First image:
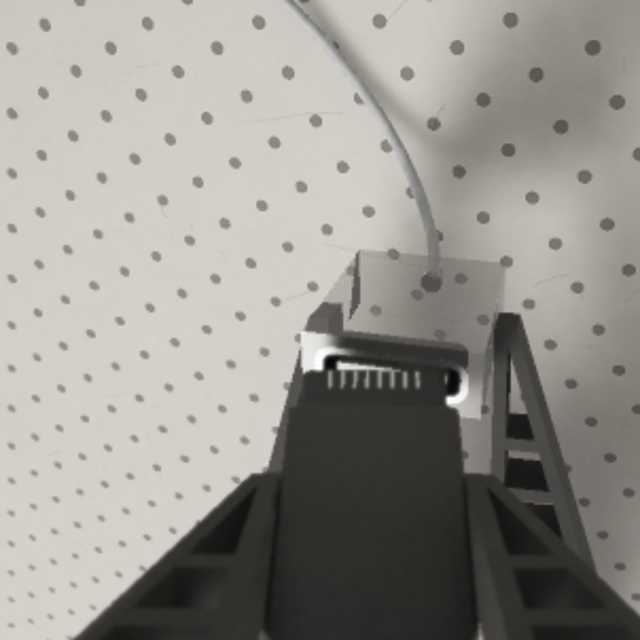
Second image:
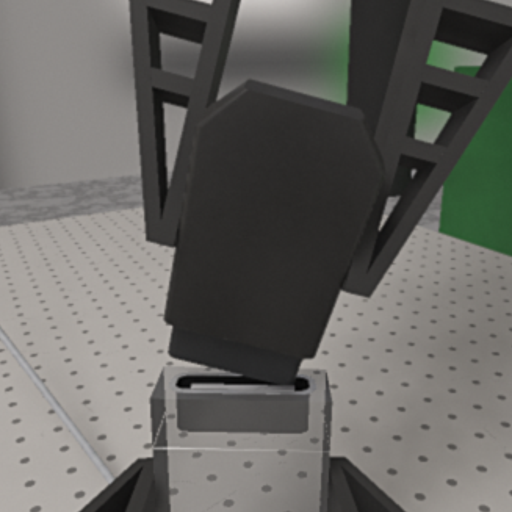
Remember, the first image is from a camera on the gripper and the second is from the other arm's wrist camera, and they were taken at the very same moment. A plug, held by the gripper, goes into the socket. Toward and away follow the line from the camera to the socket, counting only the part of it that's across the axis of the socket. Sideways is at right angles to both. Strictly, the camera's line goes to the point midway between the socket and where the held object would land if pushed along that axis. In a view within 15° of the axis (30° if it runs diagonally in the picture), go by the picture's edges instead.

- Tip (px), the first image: (373, 379)
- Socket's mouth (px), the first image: (390, 375)
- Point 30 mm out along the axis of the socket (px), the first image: (340, 487)
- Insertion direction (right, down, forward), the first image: [0.23, -0.39, 0.89]
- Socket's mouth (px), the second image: (242, 383)
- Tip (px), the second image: (231, 363)
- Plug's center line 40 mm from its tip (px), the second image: (286, 165)
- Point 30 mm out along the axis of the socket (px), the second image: (242, 222)
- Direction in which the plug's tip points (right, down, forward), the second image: [-0.23, 0.79, 0.57]
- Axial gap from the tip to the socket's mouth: 3.4 mm
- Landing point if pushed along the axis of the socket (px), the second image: (232, 380)
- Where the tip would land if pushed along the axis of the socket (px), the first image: (378, 369)
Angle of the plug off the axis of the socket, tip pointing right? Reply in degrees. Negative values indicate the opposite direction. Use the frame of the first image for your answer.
-18
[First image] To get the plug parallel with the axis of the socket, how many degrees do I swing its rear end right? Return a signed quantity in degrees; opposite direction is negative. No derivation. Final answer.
-18
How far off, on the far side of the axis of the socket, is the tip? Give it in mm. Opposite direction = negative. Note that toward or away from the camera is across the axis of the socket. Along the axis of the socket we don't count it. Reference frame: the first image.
-0.1
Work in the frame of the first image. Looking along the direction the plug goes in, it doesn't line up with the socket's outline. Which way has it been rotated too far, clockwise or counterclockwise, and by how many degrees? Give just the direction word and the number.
clockwise 3
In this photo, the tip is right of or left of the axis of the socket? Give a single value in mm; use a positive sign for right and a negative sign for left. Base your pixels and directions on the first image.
-2.3
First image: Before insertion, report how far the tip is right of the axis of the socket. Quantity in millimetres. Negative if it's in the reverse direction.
-2.3
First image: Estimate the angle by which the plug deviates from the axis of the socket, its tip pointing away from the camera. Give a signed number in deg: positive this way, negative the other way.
-12
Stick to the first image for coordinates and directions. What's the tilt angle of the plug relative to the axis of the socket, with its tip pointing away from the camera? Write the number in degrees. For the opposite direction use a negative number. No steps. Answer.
-12
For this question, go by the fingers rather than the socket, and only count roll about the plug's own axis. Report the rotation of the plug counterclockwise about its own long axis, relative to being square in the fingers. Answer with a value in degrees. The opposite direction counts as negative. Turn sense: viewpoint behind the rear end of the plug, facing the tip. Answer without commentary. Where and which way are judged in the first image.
0
